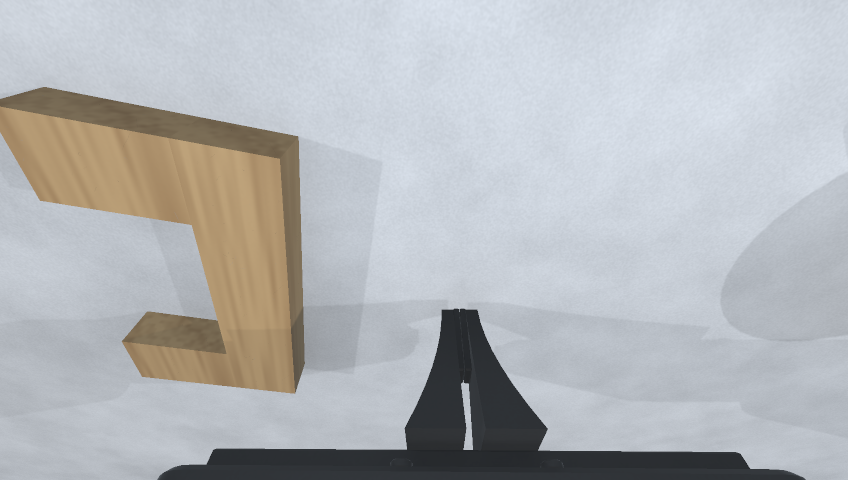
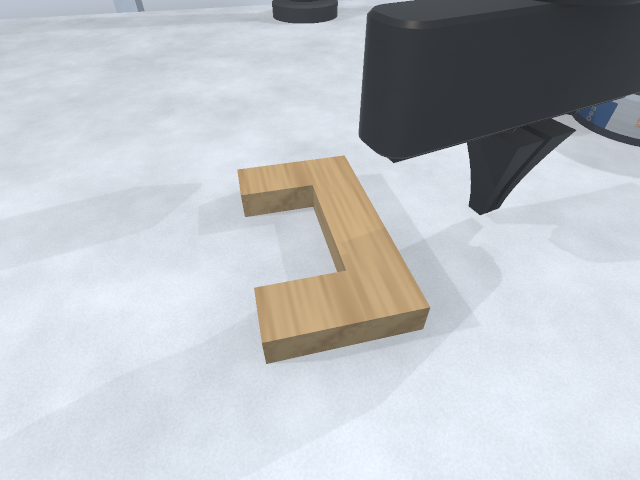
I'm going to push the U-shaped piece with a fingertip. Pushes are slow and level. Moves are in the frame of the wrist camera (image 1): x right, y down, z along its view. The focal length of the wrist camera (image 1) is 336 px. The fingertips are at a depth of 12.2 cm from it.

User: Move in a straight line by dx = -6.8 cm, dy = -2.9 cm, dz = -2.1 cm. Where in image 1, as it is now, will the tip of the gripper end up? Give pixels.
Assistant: [238, 234]

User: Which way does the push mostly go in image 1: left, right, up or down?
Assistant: left

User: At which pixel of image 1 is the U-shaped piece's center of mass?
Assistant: [222, 284]

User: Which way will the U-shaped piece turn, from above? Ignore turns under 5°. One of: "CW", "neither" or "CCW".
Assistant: CCW
